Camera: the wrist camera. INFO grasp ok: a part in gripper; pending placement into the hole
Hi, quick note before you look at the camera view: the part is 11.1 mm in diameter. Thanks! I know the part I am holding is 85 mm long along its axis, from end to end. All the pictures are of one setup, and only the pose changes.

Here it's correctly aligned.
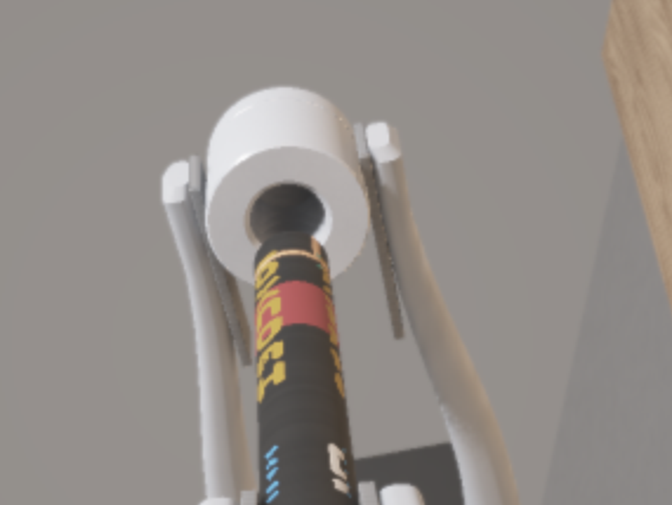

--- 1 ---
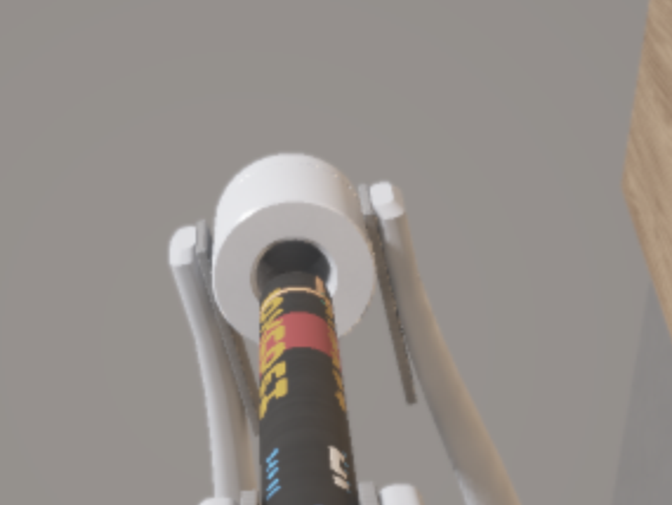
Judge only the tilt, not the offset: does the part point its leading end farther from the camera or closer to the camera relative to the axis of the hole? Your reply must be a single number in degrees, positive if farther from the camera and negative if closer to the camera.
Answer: 0.0
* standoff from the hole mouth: 11.6 mm

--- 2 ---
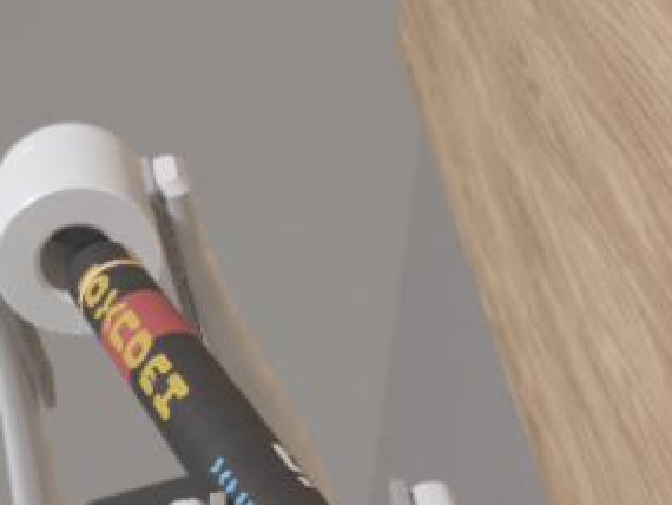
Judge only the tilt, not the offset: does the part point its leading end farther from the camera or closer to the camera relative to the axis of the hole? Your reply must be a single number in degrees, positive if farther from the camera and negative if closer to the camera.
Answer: -1.5
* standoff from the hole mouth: 12.7 mm

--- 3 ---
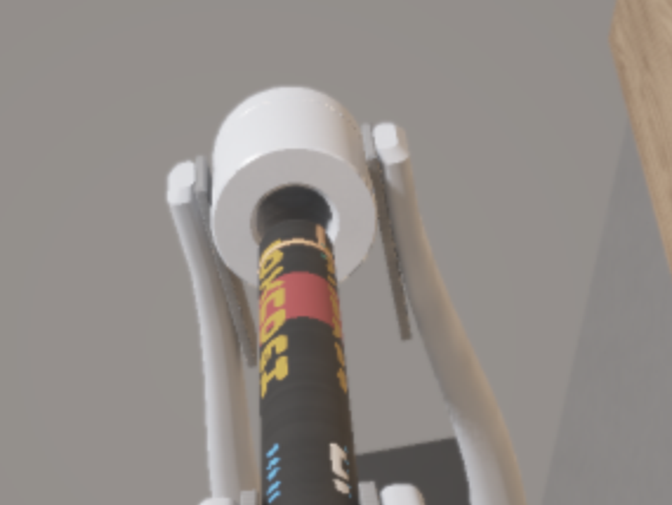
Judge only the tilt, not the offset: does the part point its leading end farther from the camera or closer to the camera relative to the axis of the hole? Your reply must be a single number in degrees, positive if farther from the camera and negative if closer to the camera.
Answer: -1.1
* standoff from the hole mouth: 13.0 mm
